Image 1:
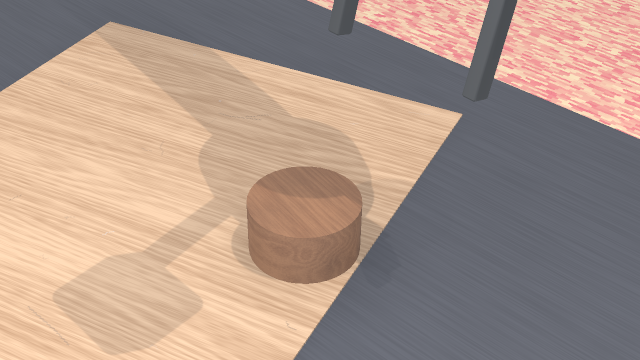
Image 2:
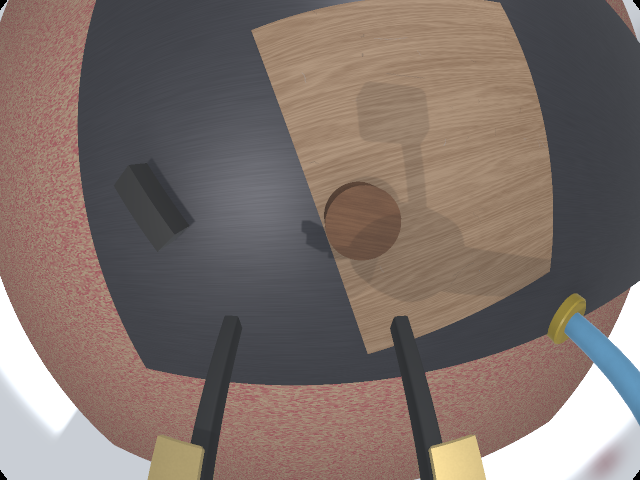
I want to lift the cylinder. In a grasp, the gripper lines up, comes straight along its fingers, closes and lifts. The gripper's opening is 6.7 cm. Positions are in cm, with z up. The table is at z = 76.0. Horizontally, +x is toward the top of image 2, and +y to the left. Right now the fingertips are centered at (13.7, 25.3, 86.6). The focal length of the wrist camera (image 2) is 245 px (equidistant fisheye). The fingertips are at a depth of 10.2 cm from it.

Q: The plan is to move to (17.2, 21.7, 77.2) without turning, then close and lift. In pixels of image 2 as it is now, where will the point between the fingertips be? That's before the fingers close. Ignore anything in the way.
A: (365, 203)

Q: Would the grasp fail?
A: No.
